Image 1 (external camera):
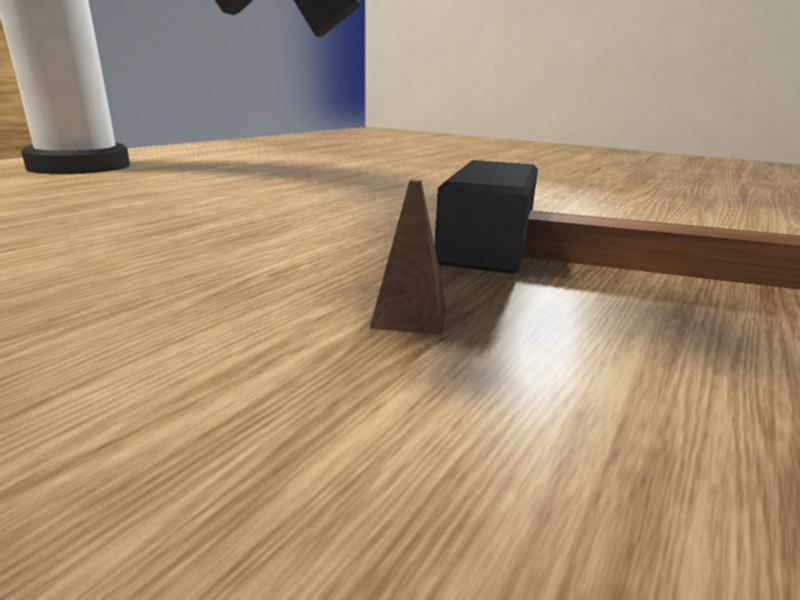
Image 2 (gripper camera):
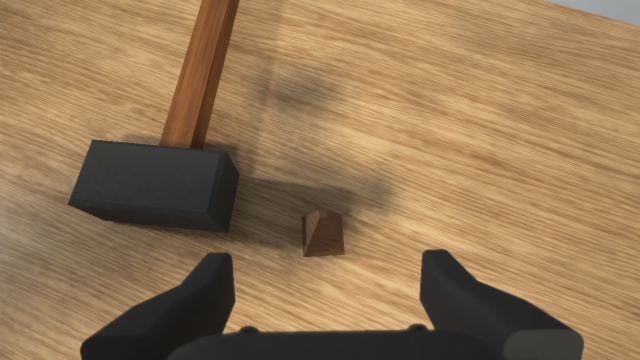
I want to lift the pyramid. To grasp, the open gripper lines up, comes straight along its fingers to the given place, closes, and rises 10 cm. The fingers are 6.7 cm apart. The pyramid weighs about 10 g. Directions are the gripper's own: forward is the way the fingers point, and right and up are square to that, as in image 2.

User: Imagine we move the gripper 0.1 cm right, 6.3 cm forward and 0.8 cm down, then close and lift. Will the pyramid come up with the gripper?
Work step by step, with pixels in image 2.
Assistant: Open fingertips: (263, 233) and (387, 231)
Their height above the table: 5.4 cm
Way in: clear.
Between the pads: nothing. They close 0.4 cm short of it.
Answer: No
